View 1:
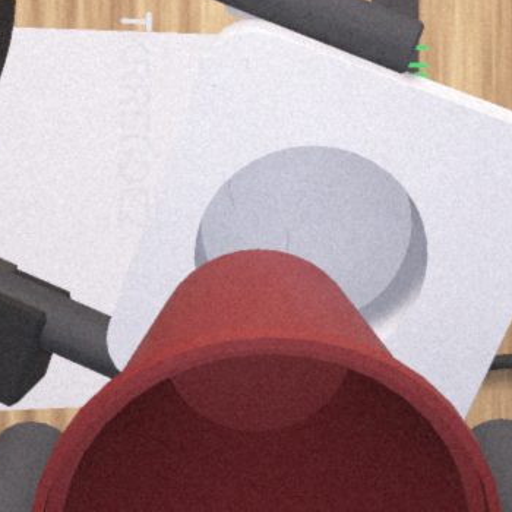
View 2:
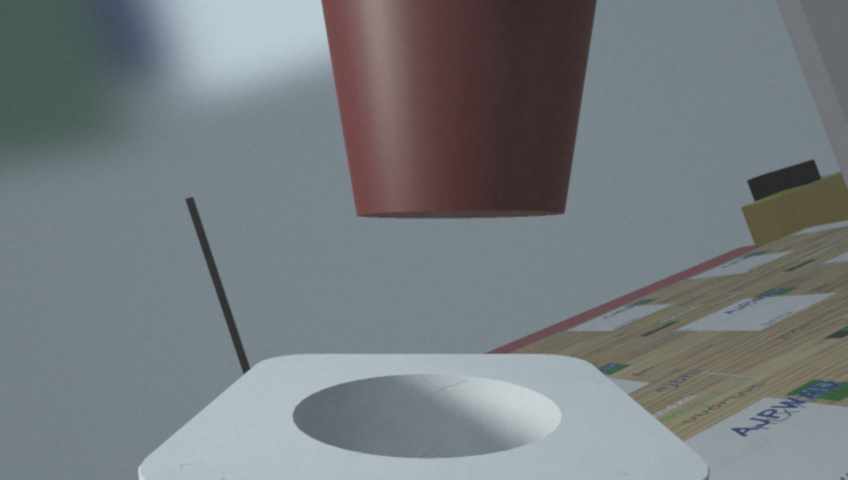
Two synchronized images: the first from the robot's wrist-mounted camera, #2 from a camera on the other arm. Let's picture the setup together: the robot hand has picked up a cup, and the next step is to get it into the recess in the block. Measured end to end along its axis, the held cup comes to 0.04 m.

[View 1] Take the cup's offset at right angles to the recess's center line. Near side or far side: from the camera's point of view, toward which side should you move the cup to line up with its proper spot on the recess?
Near side
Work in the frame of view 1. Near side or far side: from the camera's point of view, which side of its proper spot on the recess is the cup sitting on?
Far side
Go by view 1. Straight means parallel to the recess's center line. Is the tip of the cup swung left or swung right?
It's swung left.
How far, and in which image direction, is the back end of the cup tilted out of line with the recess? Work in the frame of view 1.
1.6° to the right
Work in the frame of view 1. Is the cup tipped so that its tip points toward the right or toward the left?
Its tip points toward the left.
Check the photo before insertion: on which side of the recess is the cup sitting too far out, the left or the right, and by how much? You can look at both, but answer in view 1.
The left, 8 mm
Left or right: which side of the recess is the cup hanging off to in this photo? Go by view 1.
left
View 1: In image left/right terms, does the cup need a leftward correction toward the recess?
No
